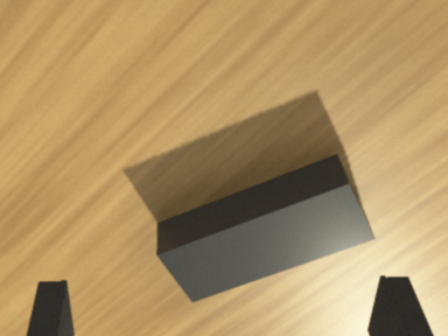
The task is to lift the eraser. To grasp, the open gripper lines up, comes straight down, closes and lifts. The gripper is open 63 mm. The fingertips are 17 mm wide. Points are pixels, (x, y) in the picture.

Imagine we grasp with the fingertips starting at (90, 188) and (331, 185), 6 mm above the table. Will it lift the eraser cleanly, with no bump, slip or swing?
No.
